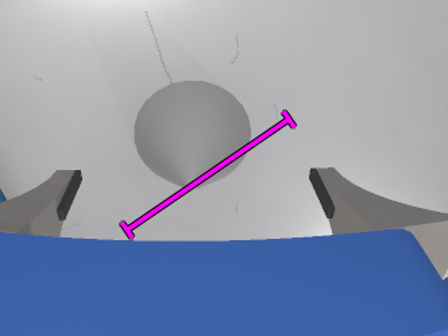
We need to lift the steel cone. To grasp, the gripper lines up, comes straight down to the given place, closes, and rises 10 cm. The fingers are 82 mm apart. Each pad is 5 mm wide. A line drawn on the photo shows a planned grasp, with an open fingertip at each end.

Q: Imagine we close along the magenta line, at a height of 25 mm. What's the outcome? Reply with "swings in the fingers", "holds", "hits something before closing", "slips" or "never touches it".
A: slips
